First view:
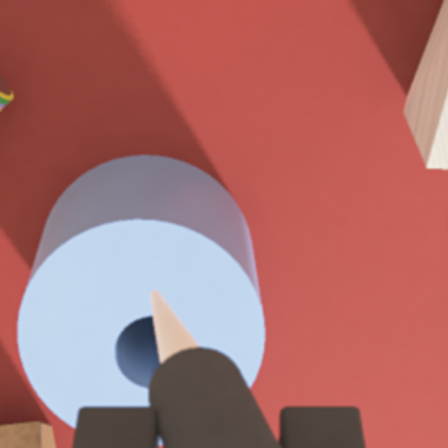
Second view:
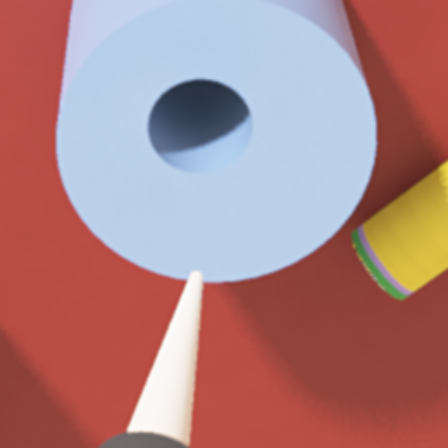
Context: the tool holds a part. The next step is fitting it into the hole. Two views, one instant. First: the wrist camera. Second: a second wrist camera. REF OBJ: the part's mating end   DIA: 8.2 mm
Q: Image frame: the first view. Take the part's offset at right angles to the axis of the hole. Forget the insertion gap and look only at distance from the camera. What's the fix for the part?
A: Move it away from the camera.
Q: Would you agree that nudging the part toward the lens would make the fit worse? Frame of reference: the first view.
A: Yes
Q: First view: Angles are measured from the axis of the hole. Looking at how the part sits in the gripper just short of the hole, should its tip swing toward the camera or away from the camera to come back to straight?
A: Its tip should swing 3° toward the camera.
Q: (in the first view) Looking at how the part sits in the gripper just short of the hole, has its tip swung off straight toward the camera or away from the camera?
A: Its tip has swung 3° away from the camera.
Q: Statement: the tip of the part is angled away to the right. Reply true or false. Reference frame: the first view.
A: false
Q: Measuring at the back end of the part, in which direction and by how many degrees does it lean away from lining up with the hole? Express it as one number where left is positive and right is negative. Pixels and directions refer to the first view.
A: -9°
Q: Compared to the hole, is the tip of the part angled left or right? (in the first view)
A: Left.
